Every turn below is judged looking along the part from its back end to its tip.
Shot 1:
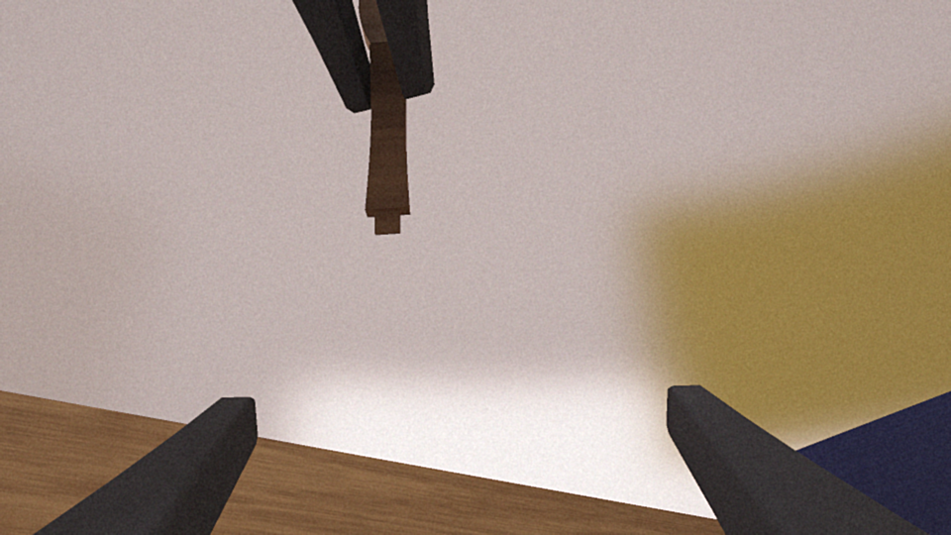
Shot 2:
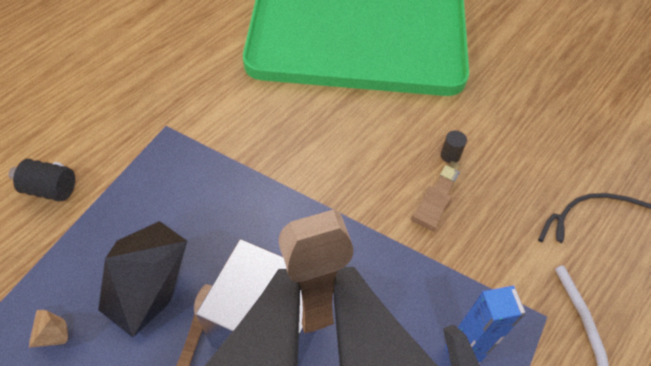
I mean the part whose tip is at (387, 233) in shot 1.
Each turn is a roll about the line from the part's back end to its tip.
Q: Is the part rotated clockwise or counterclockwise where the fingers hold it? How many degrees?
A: Counterclockwise, 16 deg
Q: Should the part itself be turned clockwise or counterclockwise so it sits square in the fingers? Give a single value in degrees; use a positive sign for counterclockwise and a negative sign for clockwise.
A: -16
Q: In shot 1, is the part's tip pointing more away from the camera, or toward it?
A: Toward
